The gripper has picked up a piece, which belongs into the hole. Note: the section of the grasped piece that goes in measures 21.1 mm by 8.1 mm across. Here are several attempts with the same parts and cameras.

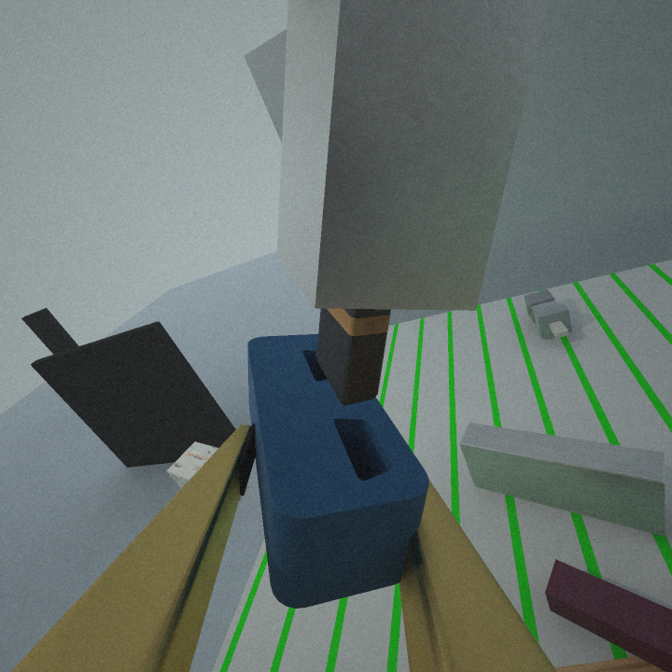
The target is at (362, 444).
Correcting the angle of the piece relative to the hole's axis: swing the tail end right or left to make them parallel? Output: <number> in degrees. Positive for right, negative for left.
-1

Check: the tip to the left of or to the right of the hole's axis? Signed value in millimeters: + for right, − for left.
-5.2

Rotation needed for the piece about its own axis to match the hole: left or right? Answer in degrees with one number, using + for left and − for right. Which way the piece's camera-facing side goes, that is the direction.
0

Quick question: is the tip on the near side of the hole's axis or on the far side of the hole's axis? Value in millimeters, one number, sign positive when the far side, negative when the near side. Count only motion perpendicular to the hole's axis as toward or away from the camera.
-3.9

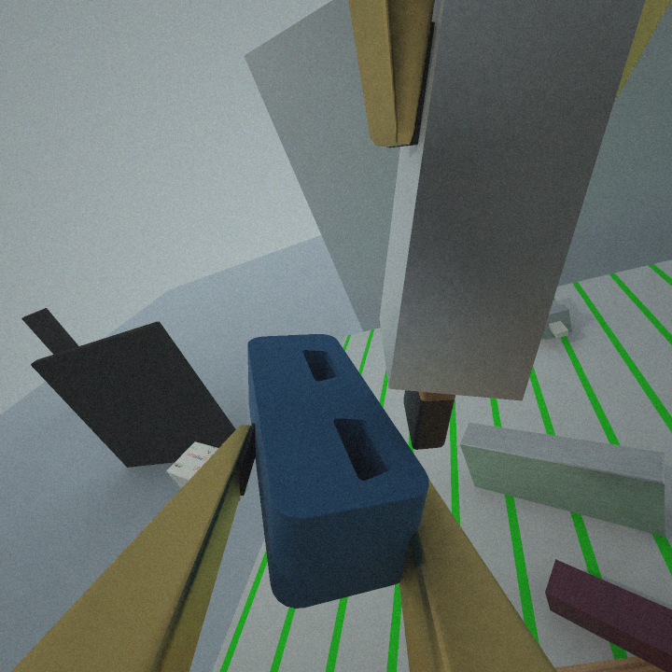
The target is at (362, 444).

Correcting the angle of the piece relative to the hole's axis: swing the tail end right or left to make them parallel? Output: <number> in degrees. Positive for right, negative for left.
0

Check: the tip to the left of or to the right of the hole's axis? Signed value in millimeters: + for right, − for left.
13.7

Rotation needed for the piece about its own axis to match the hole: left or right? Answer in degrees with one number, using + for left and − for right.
-19

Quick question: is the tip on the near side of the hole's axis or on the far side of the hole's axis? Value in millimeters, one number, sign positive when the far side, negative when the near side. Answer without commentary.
12.4

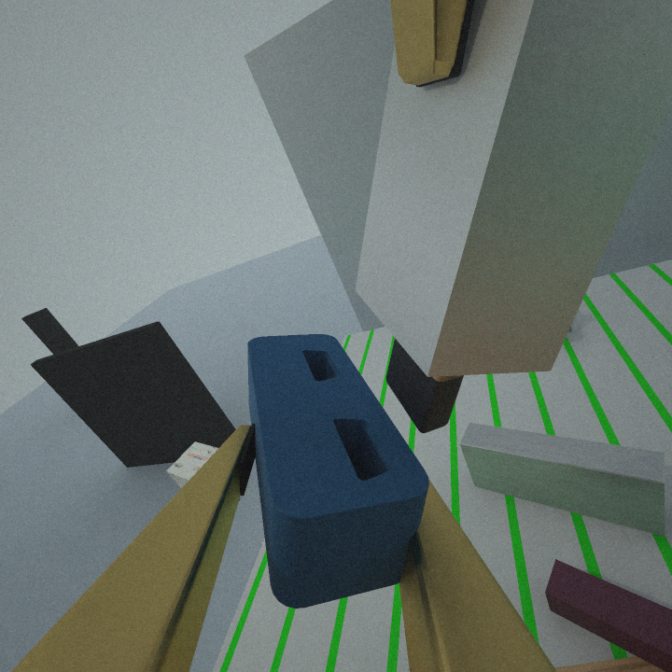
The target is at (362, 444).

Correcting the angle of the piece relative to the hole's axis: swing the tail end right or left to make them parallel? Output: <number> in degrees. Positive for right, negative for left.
-4

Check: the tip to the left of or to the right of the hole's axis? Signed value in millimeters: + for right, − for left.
11.1

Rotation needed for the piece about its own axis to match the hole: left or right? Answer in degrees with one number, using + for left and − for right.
0

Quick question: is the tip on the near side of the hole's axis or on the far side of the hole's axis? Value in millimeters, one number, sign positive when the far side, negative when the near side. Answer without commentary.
7.4

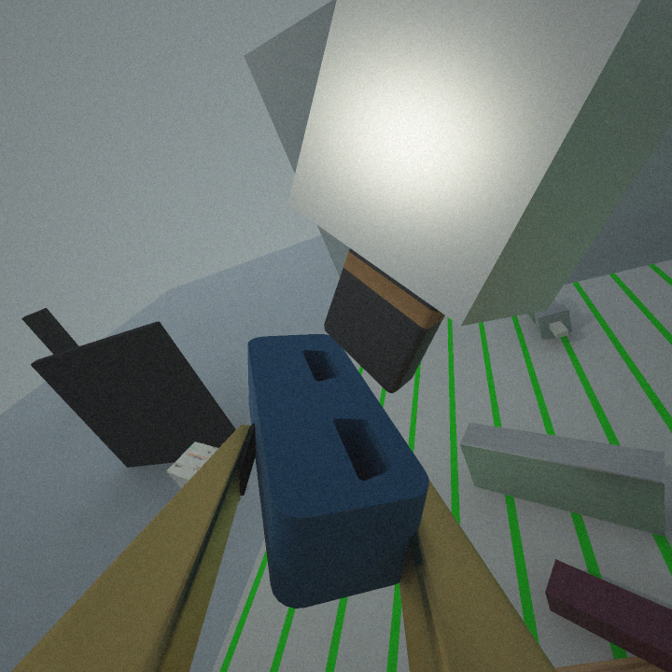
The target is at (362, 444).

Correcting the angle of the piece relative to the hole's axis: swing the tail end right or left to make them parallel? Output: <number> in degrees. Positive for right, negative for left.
-14

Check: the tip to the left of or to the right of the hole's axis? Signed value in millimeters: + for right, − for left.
-1.0

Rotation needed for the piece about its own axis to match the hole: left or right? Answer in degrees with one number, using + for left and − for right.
24

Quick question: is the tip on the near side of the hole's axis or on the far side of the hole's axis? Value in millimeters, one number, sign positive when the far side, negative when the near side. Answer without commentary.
-6.9

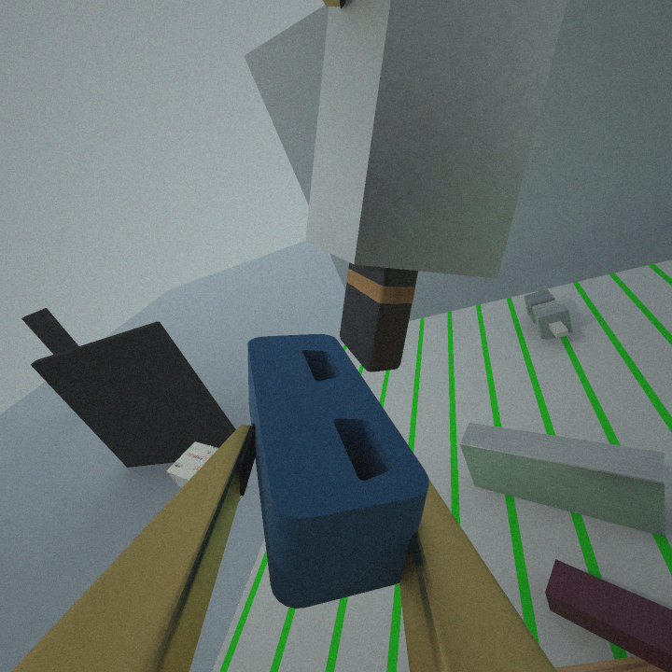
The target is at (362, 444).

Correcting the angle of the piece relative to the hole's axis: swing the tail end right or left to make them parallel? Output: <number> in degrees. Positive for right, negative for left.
-2

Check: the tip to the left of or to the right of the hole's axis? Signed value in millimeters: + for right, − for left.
-1.0

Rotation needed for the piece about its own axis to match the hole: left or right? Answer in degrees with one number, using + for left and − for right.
-1

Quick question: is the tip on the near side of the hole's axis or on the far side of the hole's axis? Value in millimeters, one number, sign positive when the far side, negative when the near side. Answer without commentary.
2.4

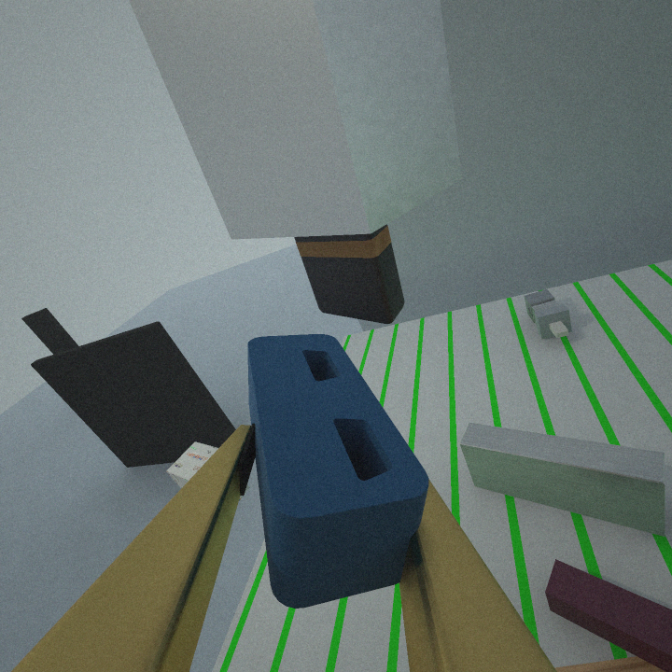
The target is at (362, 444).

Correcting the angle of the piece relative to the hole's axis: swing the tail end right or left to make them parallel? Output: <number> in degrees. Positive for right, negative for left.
20

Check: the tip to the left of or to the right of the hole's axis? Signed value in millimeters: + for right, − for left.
-3.0

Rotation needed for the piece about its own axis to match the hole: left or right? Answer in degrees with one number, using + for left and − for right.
29

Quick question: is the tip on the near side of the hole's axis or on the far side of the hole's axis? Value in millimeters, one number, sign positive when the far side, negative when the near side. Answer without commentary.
4.5

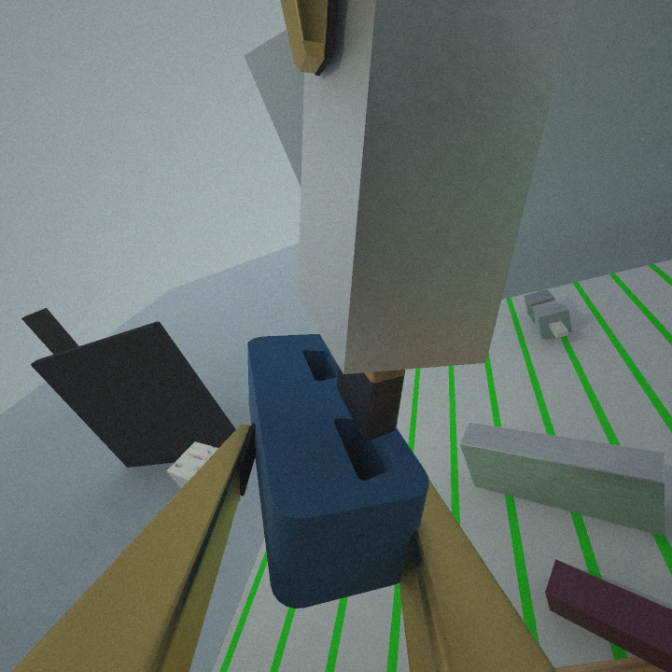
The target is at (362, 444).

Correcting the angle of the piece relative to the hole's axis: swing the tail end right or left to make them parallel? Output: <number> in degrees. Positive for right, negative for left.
0

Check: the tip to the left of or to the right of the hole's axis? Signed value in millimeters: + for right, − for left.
-0.2

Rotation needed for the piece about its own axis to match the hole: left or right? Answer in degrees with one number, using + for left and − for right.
0

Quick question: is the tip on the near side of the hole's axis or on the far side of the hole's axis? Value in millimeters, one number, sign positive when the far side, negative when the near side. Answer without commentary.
0.2

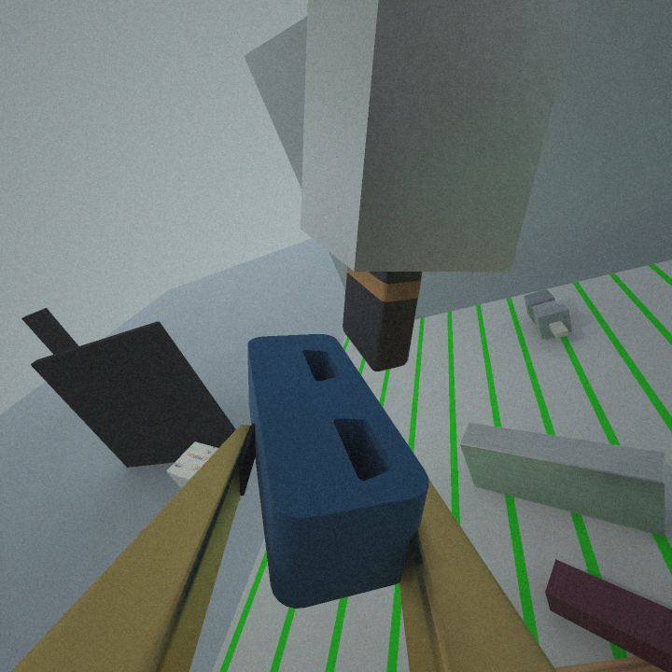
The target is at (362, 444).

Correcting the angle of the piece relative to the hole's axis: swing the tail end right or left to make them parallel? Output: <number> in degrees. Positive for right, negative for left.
0

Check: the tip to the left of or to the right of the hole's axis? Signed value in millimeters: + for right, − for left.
0.0

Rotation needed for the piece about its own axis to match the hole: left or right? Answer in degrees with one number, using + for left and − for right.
0

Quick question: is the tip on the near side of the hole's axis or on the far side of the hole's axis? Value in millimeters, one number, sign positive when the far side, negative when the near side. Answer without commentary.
0.0
